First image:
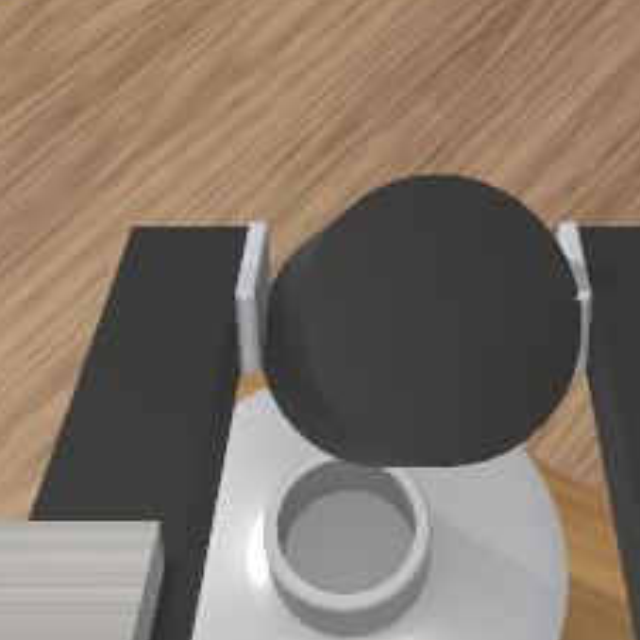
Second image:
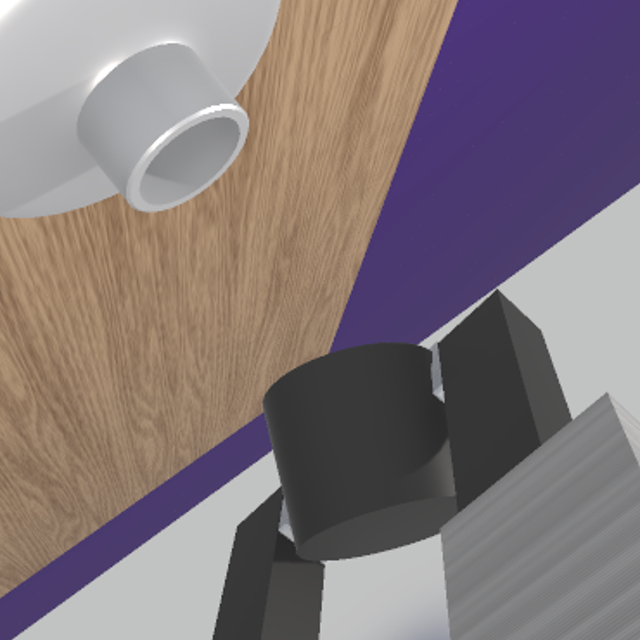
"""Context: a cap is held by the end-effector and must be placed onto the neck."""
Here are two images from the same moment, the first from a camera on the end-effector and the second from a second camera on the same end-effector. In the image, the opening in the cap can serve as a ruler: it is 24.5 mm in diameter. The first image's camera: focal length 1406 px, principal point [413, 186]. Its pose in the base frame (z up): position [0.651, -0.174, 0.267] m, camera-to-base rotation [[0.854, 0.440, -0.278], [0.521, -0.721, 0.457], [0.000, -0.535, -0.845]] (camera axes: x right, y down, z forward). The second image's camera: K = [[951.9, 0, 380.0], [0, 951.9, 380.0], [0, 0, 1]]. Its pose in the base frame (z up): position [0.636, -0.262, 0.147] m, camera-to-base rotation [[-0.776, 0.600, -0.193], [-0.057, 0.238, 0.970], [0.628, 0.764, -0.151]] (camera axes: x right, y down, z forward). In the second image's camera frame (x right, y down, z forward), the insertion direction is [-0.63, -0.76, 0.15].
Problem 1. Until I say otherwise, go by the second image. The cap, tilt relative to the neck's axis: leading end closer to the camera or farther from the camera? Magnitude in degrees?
farther, 14°
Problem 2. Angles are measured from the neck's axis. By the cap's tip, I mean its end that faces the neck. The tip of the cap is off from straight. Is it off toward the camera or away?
away
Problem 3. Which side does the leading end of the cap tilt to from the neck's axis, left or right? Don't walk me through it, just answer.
right
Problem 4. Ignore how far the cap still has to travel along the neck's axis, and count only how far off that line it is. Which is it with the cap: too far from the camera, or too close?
Too far from the camera, 9.0 mm.
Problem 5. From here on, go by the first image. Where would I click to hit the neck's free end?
[346, 524]
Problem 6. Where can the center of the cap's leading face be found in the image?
[383, 339]
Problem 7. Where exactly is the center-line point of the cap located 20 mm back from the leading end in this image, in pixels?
[433, 322]
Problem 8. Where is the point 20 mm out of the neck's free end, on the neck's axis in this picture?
[339, 471]
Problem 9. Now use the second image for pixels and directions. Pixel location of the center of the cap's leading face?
[350, 383]
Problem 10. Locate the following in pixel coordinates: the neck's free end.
[190, 162]
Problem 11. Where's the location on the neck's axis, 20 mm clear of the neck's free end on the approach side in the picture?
[268, 257]
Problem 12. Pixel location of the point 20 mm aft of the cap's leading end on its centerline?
[383, 502]
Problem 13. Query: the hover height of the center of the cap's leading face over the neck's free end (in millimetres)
41.7 mm
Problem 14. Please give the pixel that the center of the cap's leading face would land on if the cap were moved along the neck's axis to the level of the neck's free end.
[193, 191]
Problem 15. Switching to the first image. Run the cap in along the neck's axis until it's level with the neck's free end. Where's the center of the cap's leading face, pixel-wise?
[388, 472]
